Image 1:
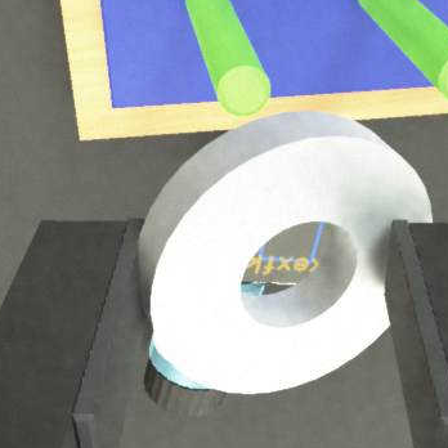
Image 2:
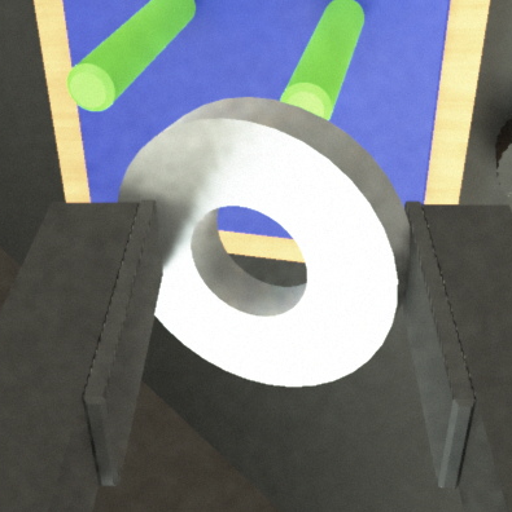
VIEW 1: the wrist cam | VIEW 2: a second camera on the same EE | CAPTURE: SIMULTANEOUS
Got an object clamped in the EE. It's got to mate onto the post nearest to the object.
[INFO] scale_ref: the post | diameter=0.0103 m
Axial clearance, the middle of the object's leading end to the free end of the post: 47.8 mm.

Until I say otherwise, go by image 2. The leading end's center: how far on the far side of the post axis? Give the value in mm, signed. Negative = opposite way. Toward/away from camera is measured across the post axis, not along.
-3.1
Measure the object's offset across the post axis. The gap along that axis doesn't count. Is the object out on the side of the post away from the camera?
No
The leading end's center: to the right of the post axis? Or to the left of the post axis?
right
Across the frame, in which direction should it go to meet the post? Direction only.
left
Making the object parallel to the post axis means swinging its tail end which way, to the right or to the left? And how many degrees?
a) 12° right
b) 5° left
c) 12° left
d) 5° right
a
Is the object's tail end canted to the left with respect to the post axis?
yes
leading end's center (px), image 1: (276, 245)
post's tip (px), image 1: (245, 94)
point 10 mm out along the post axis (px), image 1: (254, 116)
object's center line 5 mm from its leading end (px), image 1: (291, 264)
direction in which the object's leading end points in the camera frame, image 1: [-0.39, -0.55, 0.74]
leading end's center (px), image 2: (271, 235)
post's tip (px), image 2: (304, 110)
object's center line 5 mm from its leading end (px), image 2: (256, 252)
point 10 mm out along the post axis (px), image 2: (295, 132)
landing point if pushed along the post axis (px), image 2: (323, 102)
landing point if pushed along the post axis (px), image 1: (226, 105)
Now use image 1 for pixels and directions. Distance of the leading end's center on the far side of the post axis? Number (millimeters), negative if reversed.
0.8
